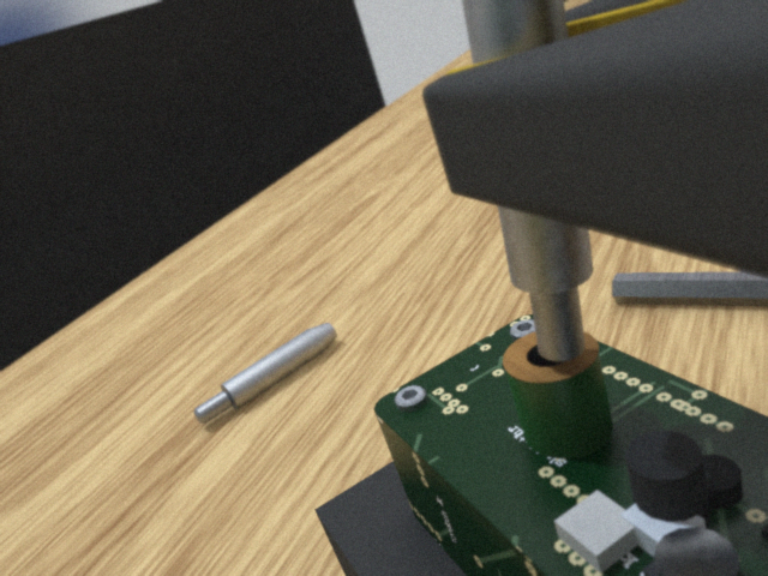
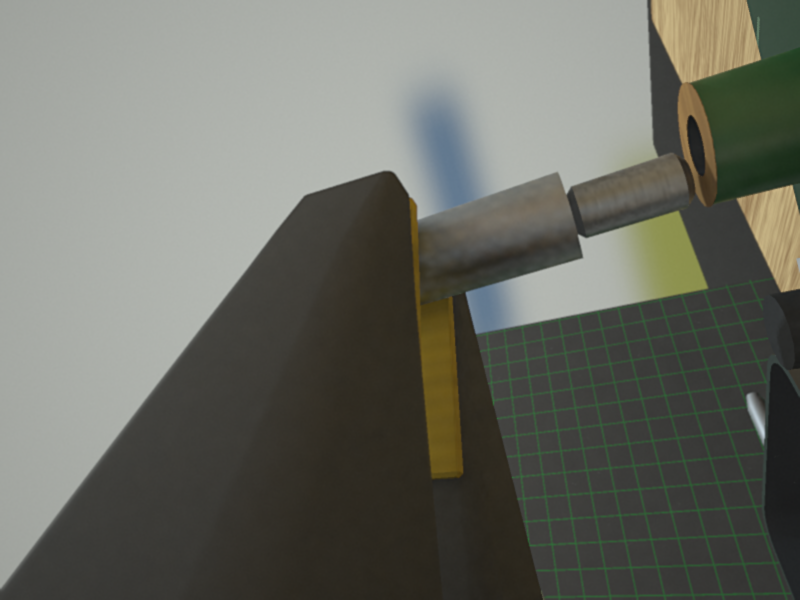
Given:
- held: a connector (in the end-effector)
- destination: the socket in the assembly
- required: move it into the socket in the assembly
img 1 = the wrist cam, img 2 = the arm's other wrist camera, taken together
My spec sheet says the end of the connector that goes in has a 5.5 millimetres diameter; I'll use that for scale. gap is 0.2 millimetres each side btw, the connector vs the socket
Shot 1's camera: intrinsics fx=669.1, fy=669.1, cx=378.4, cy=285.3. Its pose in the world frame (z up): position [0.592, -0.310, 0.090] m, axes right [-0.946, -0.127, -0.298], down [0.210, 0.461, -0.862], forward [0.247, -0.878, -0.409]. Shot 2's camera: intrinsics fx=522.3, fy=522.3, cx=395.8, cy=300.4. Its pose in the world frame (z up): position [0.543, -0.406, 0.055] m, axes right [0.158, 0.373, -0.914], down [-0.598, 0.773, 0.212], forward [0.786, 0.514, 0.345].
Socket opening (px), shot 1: (549, 353)
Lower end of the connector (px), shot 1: (562, 352)
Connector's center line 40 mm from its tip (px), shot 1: (512, 3)
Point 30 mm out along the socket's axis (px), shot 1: (495, 121)
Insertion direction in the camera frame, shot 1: [0.30, 0.86, 0.41]
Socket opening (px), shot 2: (696, 145)
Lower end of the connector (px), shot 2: (687, 177)
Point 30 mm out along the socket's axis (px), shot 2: (403, 228)
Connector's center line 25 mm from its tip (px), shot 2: (440, 256)
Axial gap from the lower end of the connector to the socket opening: 1.3 mm
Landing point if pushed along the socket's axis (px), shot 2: (702, 173)
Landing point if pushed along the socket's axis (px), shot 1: (564, 361)

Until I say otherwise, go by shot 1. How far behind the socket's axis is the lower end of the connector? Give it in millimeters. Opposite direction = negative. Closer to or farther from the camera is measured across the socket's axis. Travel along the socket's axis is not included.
-2.3

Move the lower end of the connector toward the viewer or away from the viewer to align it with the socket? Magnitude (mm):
Away, 2.3 mm

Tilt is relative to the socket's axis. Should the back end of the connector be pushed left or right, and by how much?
Left, 4°

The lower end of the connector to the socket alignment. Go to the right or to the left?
Left

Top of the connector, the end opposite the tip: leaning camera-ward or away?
Camera-ward

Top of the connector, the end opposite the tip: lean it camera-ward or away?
Away
